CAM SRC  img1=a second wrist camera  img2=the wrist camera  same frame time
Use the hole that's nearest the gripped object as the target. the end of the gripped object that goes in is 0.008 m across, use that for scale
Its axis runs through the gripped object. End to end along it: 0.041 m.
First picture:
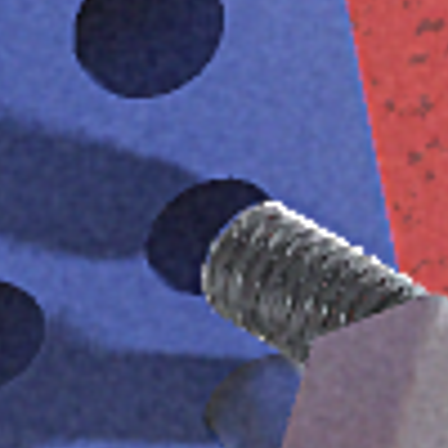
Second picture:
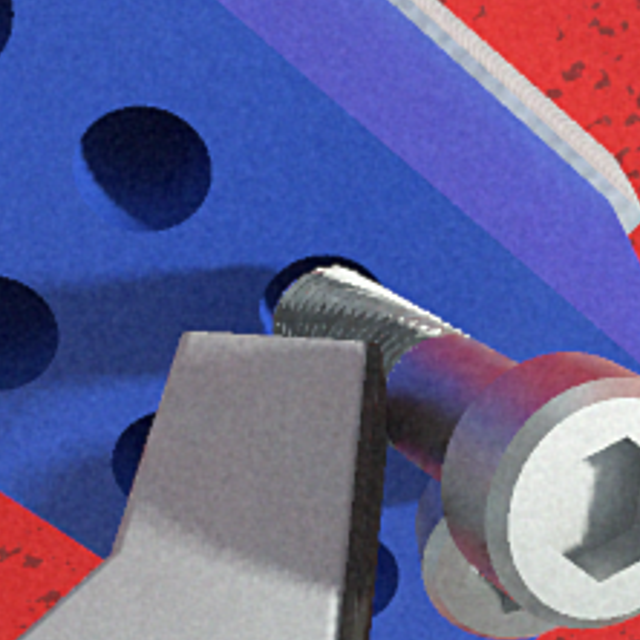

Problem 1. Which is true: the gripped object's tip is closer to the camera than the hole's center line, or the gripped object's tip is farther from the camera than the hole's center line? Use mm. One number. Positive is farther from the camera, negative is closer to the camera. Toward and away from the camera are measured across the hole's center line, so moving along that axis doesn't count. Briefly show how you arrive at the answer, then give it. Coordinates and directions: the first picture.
The first picture: leading end at (245, 257), hole at (213, 237)
The second picture: leading end at (325, 324), hole at (324, 312)
Let g be the gap along the axis, d the offset away from the first picture's camera, and s the offset to the right in the first picture
s ≈ 0.9 mm
In the first picture it looks 2.1 mm out along the axis: 0.66 g + 0.75 d = 2.1
In the second picture it looks 0.0 mm across the axis (right is positive): 0.85 d + 0.53 s = 0.0
Solving: g = 3.8 mm, d = -0.6 mm
Answer: -0.6
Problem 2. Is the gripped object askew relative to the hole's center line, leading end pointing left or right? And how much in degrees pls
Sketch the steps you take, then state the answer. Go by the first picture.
Leading end at (245, 257)
10 mm back along its center line: (365, 327)
If it were straight, that would be at (315, 352)
The difference has a component of 55.6 px right
At about 16.9 px/mm, that's 55.6 / 16.9 = 3.3 mm
Its tail end leans asin(3.3 / 10) = 19° that way, so its leading end points left
Answer: Left, 19 deg
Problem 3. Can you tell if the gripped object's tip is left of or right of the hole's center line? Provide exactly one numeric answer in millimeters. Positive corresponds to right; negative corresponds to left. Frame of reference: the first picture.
0.9
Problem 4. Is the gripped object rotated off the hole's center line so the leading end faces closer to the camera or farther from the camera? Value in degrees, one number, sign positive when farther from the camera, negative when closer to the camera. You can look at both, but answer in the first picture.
-9
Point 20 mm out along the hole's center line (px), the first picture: (353, 430)
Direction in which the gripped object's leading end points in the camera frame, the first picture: [-0.81, -0.46, 0.37]
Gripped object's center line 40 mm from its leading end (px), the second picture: (601, 502)
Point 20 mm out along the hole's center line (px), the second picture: (339, 461)
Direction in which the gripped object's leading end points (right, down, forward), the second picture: [-0.43, -0.23, 0.87]
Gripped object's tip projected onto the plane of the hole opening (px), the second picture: (323, 299)
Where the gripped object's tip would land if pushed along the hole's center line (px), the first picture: (220, 224)
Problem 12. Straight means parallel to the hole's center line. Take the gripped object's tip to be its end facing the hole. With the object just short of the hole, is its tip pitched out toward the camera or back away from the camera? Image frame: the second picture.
Back away from the camera
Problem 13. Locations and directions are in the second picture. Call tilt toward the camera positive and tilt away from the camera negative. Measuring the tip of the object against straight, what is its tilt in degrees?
-12°
